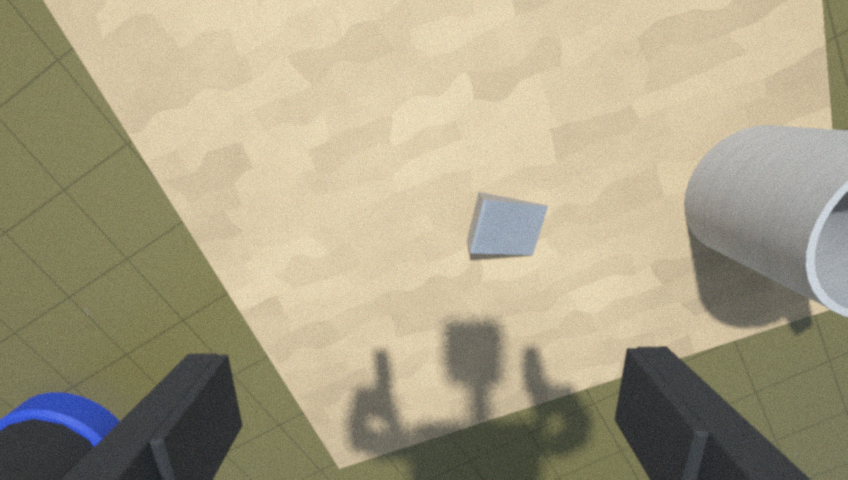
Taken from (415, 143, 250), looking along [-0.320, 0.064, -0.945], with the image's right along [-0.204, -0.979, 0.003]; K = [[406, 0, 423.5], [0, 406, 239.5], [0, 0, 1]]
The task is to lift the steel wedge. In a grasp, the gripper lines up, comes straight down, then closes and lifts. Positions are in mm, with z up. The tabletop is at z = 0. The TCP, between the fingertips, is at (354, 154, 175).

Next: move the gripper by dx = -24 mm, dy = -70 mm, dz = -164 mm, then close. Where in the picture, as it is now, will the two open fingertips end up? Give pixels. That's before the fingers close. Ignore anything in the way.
(474, 222) and (614, 220)

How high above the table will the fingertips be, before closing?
11 mm

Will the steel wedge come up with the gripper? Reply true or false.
false
